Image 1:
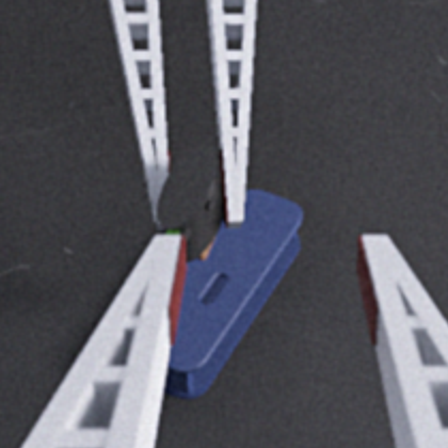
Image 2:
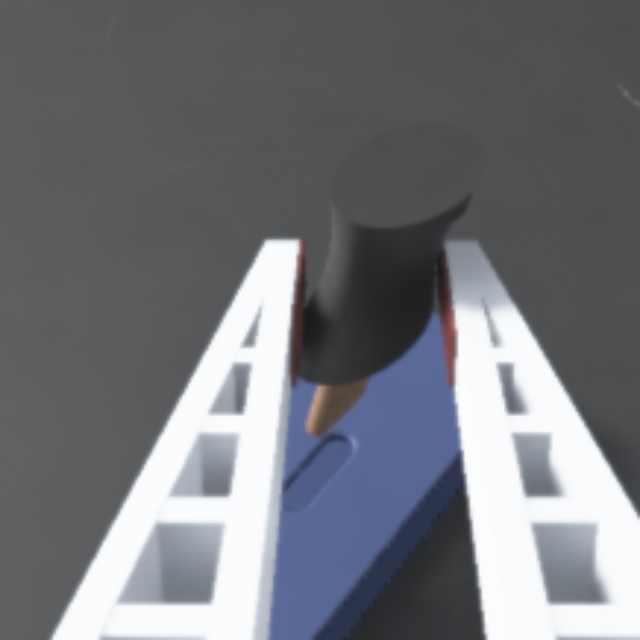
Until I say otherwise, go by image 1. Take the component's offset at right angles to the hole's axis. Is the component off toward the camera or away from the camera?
away from the camera
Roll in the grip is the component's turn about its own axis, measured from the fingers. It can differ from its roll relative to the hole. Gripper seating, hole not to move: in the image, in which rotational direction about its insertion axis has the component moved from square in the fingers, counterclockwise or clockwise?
Clockwise
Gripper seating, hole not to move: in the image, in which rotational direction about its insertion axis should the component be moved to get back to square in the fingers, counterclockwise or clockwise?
Counterclockwise
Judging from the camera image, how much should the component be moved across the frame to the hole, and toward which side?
1.6 mm toward the right
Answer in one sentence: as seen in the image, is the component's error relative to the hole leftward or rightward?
Its error is leftward.
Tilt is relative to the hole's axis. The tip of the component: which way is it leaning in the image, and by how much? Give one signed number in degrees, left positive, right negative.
-9°
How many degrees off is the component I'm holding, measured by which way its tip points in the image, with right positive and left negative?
9°
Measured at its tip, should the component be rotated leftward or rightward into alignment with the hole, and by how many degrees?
Leftward, 9°
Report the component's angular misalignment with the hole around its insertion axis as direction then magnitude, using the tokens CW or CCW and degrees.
CCW 4
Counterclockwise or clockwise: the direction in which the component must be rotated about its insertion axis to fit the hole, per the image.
clockwise
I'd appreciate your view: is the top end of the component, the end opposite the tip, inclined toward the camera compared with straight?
Yes
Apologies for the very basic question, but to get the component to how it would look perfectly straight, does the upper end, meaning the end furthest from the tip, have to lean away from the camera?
Yes
